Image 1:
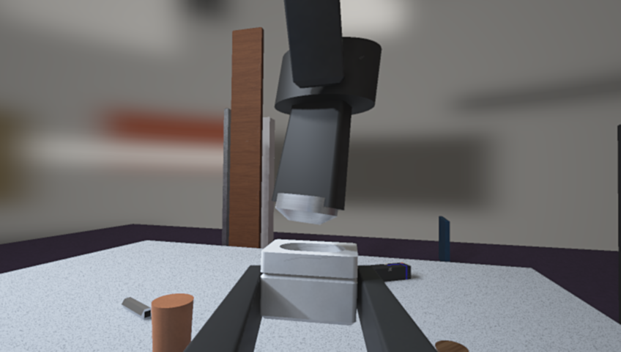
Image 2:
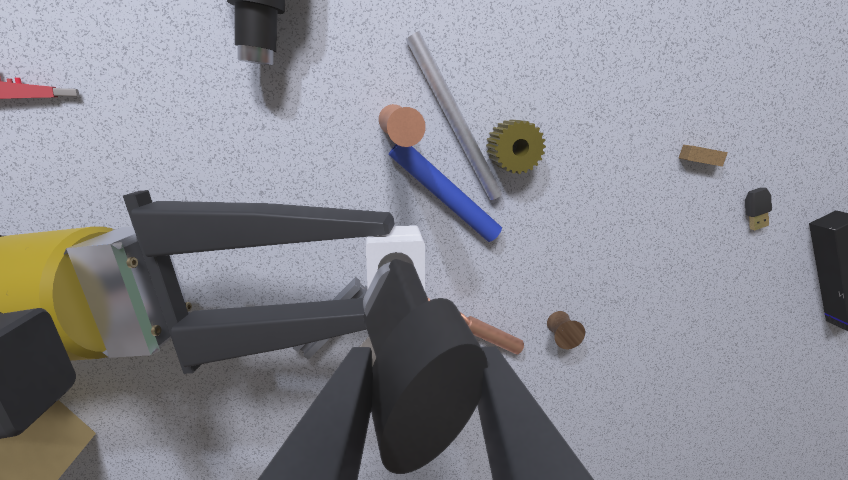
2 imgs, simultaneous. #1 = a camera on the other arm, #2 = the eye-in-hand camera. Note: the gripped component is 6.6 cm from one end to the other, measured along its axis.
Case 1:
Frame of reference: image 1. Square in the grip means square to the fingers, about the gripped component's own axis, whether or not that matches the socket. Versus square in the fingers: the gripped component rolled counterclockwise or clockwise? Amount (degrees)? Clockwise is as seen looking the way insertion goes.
28 degrees clockwise
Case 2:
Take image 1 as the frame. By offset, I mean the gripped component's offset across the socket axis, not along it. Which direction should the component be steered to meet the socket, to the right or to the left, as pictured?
It should be steered to the right.
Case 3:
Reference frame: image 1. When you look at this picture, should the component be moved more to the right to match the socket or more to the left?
right
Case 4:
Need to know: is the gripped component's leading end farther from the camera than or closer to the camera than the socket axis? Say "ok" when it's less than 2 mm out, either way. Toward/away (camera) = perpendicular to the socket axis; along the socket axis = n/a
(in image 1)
closer
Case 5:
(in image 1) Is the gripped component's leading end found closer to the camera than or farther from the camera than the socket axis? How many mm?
4 mm closer
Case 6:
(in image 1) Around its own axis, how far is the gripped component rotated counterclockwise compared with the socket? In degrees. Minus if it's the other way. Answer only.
-26
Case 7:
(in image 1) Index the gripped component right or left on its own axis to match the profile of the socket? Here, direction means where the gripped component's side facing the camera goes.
right
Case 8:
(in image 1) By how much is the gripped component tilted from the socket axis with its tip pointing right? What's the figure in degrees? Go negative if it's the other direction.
-7
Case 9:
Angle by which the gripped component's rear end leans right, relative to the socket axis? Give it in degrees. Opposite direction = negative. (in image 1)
7
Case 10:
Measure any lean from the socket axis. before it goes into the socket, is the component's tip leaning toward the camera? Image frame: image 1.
yes
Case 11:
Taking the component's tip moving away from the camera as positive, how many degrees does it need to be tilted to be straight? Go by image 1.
7°
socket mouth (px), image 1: (312, 247)
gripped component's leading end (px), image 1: (304, 222)
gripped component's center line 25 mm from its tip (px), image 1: (313, 156)
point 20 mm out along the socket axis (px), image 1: (313, 194)
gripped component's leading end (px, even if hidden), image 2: (385, 285)
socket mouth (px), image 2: (396, 280)
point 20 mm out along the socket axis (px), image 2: (399, 302)
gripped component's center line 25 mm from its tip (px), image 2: (399, 321)
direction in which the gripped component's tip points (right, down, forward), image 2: [-0.26, -0.40, 0.88]
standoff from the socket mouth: 10 mm
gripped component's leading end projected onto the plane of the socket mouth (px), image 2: (384, 275)
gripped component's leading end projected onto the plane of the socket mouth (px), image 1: (303, 249)
